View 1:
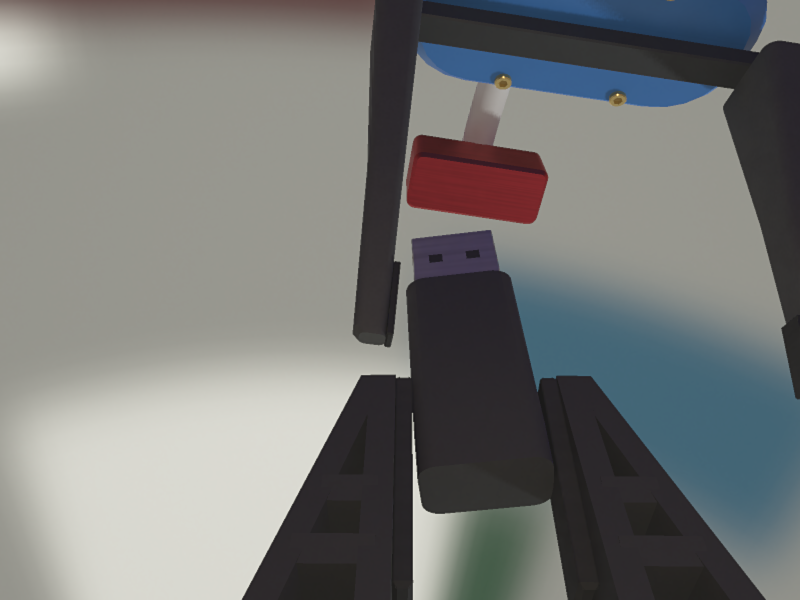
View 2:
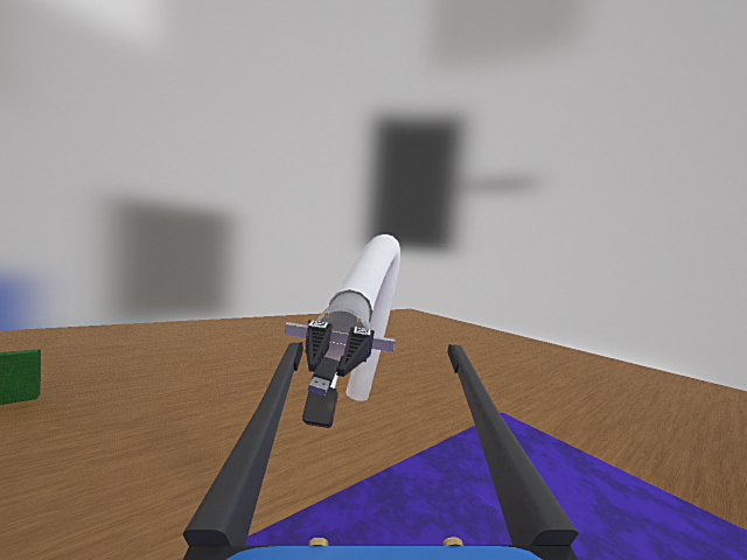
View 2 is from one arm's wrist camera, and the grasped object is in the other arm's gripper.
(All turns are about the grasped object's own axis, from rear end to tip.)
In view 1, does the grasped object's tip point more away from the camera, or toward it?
Away

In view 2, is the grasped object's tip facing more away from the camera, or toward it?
Toward

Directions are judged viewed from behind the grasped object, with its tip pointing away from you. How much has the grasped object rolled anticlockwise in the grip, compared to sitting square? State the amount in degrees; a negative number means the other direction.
7
